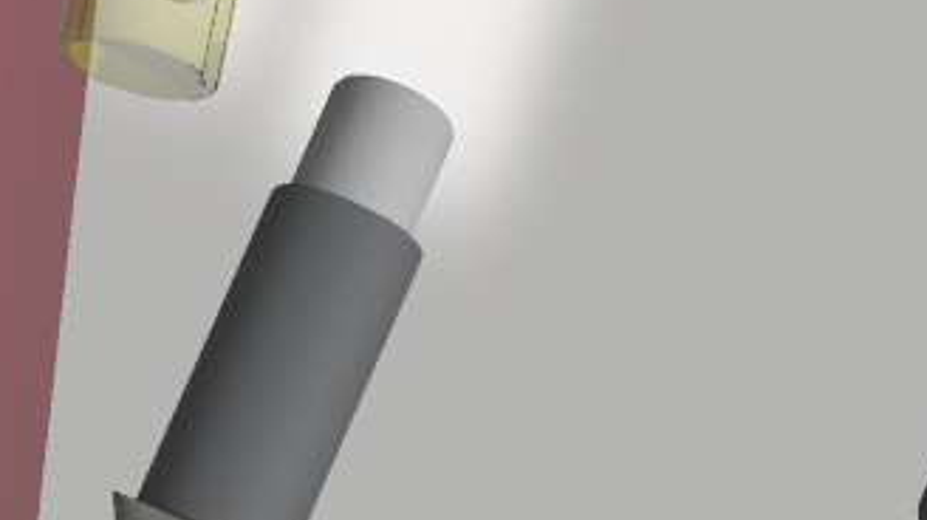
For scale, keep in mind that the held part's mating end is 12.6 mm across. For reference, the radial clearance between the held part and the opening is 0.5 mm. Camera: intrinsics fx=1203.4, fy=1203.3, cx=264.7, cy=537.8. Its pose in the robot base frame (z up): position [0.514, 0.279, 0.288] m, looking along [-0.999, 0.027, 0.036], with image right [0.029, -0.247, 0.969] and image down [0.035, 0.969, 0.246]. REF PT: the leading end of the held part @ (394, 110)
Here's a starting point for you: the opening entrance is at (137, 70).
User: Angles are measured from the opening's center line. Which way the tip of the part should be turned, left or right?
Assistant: It should be turned to the left.
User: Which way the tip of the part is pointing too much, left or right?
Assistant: It points too much to the right.
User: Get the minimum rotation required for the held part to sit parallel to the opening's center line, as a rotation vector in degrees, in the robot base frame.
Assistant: [11, 0, 3]
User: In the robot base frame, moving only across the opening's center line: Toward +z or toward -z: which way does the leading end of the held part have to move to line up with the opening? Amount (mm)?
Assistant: -z, 26.4 mm
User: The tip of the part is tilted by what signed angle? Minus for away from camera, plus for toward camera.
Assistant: -3°
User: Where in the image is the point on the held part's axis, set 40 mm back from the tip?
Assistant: (227, 493)
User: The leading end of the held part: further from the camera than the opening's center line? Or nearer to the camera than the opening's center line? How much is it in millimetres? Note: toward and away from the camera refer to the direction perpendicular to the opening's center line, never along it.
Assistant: Nearer, 13.0 mm
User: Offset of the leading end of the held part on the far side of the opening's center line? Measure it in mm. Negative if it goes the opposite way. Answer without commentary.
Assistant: -13.0
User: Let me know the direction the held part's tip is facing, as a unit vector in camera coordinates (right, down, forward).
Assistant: [0.40, -0.92, 0.04]
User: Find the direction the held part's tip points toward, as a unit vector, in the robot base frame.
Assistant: [-0.06, -0.98, 0.16]
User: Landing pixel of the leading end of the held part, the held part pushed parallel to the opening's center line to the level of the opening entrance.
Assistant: (399, 88)
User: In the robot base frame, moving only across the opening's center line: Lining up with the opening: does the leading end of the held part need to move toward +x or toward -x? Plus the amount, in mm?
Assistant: -x, 11.8 mm
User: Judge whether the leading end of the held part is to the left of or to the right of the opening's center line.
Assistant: Right
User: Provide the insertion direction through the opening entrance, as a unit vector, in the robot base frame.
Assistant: [0.00, -1.00, -0.04]
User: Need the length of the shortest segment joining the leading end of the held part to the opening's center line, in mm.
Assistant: 29.0 mm
